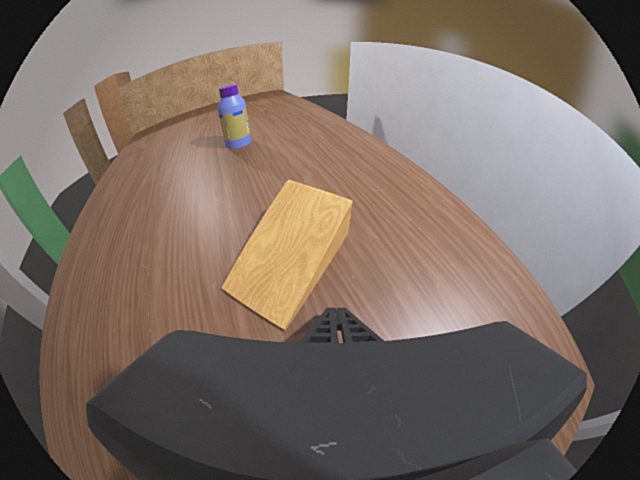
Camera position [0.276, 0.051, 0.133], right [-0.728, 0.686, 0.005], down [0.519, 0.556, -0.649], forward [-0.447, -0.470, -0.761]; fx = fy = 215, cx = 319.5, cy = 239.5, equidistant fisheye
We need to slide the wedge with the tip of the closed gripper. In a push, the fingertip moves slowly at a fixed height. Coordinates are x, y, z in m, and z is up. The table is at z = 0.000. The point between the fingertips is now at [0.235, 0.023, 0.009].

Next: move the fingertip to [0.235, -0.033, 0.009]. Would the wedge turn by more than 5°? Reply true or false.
true

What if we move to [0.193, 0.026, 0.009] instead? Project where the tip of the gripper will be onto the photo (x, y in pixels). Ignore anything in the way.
[381, 273]
